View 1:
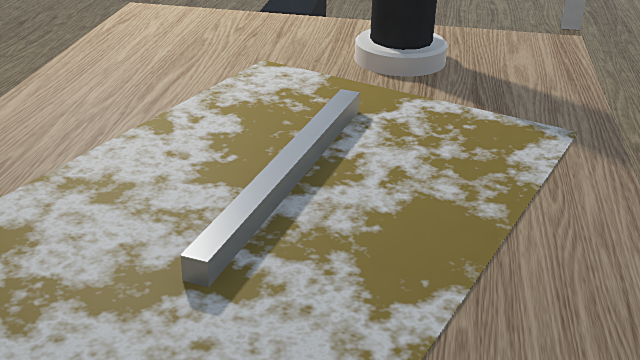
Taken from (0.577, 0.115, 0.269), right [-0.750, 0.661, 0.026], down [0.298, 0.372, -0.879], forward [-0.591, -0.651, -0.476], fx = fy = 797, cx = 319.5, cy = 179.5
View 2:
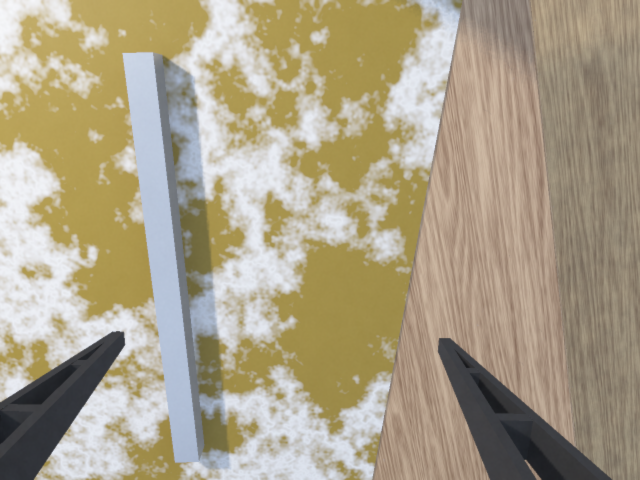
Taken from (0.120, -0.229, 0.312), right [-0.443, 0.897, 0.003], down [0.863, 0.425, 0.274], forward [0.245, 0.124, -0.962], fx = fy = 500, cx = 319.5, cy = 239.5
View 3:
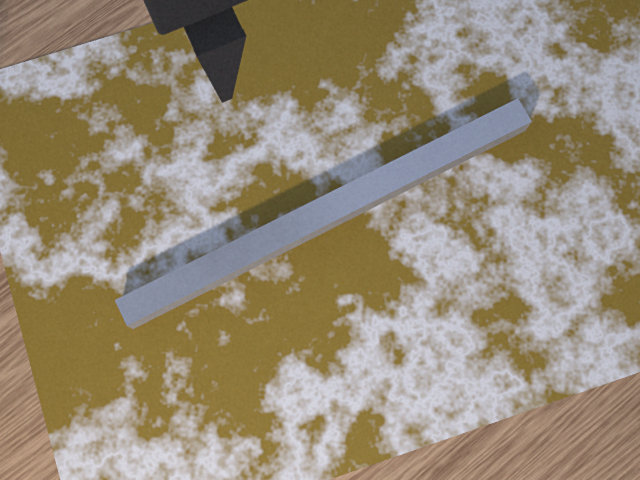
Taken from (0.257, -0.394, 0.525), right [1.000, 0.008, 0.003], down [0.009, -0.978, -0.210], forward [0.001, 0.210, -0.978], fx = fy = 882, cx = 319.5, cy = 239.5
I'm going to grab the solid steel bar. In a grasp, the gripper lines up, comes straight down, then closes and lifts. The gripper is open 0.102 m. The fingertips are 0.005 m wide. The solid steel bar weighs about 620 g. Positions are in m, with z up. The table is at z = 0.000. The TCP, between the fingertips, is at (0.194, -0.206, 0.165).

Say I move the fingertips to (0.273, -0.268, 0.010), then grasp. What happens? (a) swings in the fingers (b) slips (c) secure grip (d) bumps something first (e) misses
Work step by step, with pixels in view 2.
Open fingertips: (80, 288) and (239, 291)
Their height above the table: 0.010 m
Way in: clear.
The fingers overlap it by 0.008 m from their tips.
Width at the pads: 0.016 m
Once gripped, the pads press on it head-on.
Weight: about 620 g
Center of mass: (169, 276), 0.009 m horizontally from the middle of where it's gripped
The pads can hold that.
Answer: c

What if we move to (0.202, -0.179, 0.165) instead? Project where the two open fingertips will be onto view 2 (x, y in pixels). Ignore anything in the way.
(193, 390) and (496, 396)

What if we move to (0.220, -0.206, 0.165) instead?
(97, 401) and (399, 407)

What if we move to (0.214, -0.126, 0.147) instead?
(318, 443) and (580, 448)

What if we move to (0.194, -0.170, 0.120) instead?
(245, 322) and (487, 328)

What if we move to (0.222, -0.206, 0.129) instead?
(133, 354) and (383, 359)

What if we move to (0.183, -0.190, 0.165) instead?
(183, 332) and (497, 339)

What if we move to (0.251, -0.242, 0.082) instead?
(78, 325) and (281, 329)
